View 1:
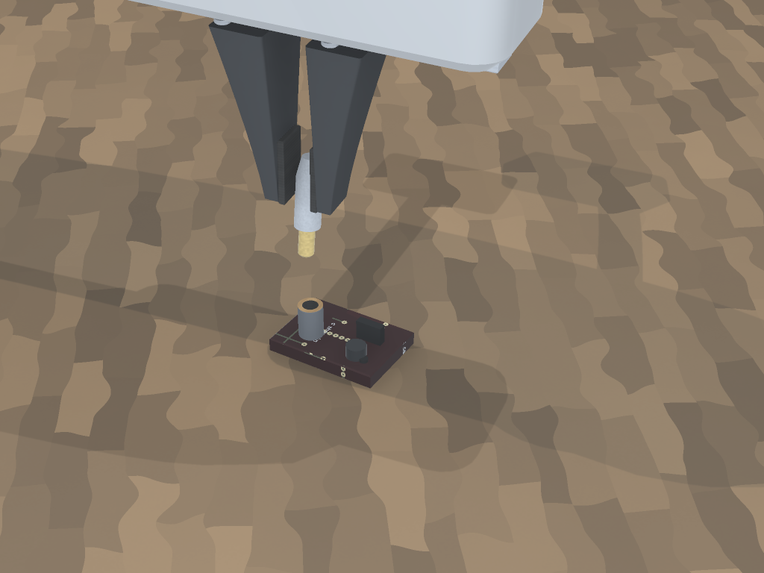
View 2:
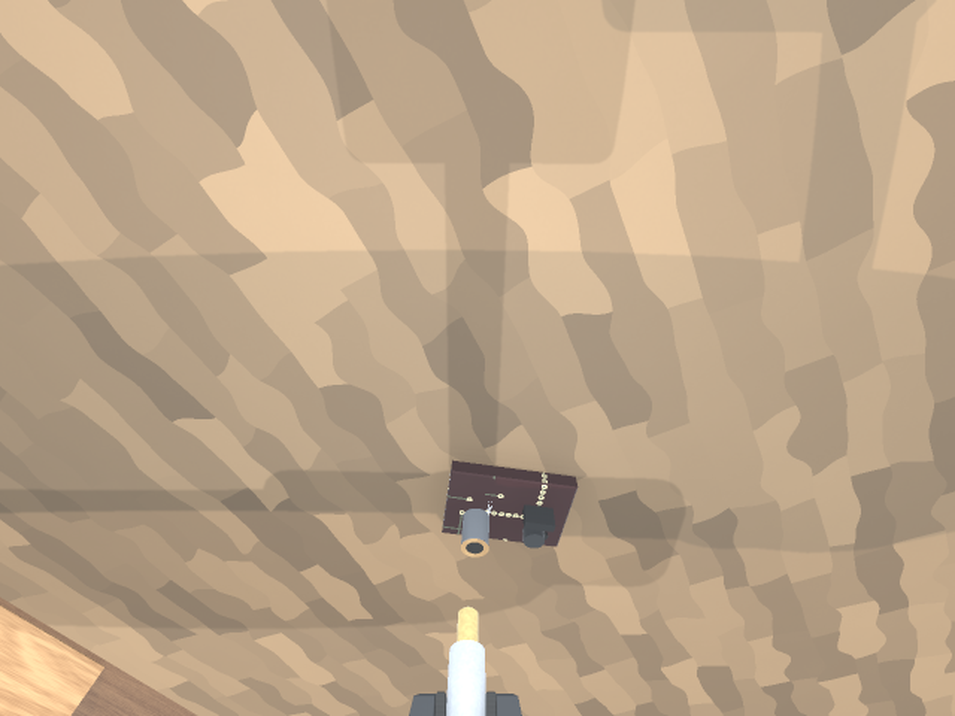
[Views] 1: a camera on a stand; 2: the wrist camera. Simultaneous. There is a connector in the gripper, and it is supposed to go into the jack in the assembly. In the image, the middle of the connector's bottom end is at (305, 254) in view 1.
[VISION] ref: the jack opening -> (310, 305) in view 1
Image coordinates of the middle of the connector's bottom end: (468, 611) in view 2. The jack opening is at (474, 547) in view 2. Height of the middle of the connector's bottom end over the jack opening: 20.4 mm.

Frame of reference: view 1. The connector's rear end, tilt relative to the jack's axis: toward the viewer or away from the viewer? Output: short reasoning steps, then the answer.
If it were straight, the connector would be seen about 57° from end-on
It's seen about 62° from end-on
Its rear end leans 62 - 57 = 5° away from the viewer, so its tip points toward the viewer
So: away

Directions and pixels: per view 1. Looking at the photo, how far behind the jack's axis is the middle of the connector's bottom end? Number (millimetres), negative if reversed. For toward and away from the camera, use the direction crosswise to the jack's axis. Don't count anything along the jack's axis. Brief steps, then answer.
View 1: tip at (305, 254), jack at (310, 305)
View 2: tip at (468, 611), jack at (474, 547)
Let g be the gap along the axis, d the offset away from view 1's camera, and s the offset to the right in view 1
s ≈ -0.9 mm
In view 1 it looks 16.9 mm out along the axis: 0.82 g + 0.58 d = 16.9
In view 2 it looks 16.2 mm out along the axis: 0.79 g - 0.53 d - 0.29 s = 16.2
Solving: g = 20.4 mm, d = 0.3 mm
So: 0.3

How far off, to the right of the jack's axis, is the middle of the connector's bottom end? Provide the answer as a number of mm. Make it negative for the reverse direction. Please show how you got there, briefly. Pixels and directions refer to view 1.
Tip at (305, 254), jack at (310, 305)
Gap along the axis ≈ 20.4 mm
Pushed straight in, it lands at (307, 304)
Its miss has a component of 2.5 px to the left
Scale that way ≈ 2.9 px/mm
Offset = 2.5 / 2.9 = 0.9 mm
So: -0.9

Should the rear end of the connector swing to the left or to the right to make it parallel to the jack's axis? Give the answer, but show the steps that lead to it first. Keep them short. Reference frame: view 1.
Tip at (305, 254)
20 mm back along its center line: (308, 201)
If it were straight, that would be at (304, 203)
The difference has a component of 4.6 px to the right
At about 3.06 px/mm, that's 4.6 / 3.06 = 1.5 mm
Its rear end leans asin(1.5 / 20) = 4° that way, so its tip points to the left
So: left

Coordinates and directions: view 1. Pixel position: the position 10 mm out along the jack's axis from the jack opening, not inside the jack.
(309, 281)

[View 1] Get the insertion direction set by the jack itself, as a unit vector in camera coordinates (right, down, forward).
[0.00, 0.83, 0.56]

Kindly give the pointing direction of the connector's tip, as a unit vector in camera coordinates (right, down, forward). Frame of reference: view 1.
[-0.07, 0.87, 0.50]

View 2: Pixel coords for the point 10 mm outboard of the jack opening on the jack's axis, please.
(473, 577)

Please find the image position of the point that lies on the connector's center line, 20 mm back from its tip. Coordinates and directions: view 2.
(466, 690)

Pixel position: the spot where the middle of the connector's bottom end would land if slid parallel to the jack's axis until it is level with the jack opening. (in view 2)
(471, 547)
